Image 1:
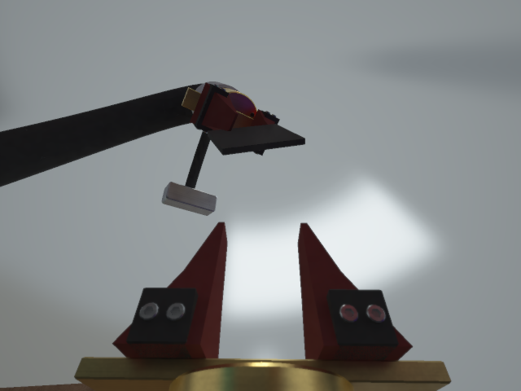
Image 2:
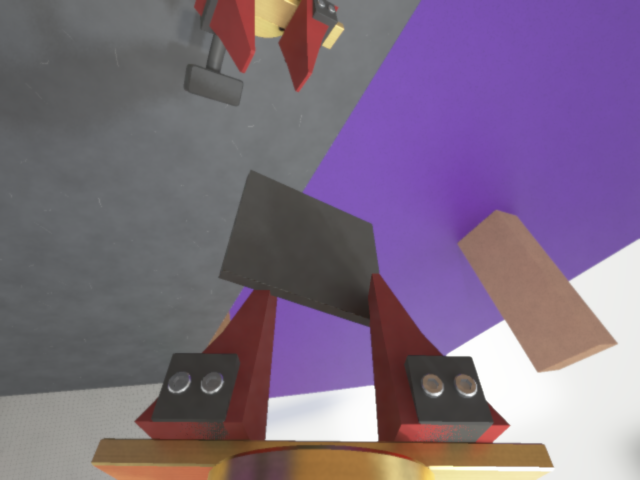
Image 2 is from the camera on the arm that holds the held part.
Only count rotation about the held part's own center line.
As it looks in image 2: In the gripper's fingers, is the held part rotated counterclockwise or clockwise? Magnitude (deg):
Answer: 29 degrees clockwise

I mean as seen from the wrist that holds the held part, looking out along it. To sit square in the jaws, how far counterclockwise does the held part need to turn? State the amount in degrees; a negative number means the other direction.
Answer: 29

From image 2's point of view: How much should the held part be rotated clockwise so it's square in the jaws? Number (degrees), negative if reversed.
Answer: -29
